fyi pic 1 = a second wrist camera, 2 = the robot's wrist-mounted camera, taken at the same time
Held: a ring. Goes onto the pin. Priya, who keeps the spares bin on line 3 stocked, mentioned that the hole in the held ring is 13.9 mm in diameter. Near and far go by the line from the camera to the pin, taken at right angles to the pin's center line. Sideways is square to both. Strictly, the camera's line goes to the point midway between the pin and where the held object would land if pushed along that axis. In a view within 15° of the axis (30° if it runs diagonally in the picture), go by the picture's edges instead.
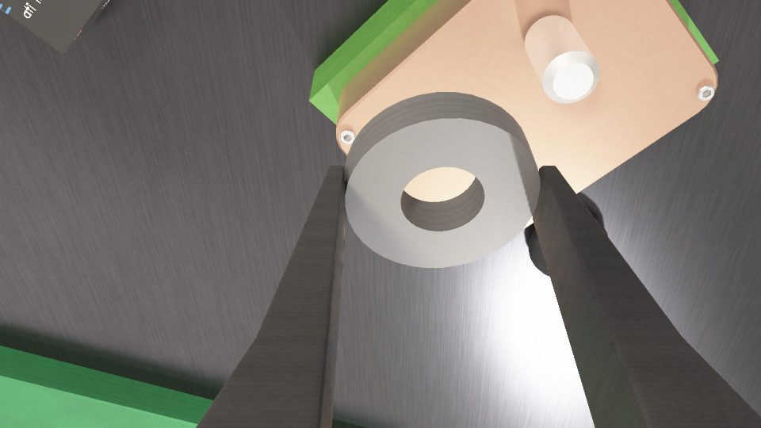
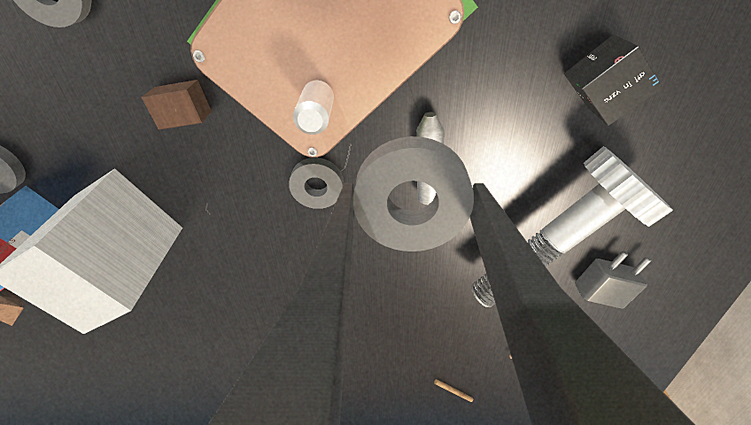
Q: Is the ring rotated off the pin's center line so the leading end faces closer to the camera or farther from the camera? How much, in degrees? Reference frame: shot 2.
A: 4° farther

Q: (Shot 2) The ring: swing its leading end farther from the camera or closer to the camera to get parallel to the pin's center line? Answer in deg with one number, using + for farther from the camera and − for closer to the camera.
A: -4

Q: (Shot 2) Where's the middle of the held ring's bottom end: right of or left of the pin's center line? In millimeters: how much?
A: 34.3 mm right

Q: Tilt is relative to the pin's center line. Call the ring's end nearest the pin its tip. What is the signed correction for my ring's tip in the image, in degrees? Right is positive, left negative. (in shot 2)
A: -3°

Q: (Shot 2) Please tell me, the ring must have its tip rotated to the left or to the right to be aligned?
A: To the left.
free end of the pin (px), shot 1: x=573, y=81
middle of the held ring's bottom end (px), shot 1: x=437, y=171
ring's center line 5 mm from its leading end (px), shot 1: x=440, y=189
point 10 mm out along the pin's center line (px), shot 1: x=584, y=101
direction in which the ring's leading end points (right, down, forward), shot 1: [-0.05, -0.66, 0.75]
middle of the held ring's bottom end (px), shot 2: x=411, y=189
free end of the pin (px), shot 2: x=310, y=120
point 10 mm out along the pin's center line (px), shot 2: x=306, y=132
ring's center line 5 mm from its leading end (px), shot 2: x=412, y=198
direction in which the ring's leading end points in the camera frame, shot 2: [0.05, -0.53, 0.84]
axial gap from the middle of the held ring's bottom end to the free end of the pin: 41.6 mm
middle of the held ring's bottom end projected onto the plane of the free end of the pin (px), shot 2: x=403, y=127
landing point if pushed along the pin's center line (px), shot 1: x=424, y=71

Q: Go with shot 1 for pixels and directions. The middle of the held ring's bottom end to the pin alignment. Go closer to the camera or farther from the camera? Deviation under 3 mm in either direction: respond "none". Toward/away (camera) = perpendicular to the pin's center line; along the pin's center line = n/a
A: farther

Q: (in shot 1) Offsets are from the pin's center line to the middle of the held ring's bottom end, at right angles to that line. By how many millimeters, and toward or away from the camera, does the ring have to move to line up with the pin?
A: 16.1 mm away from the camera.
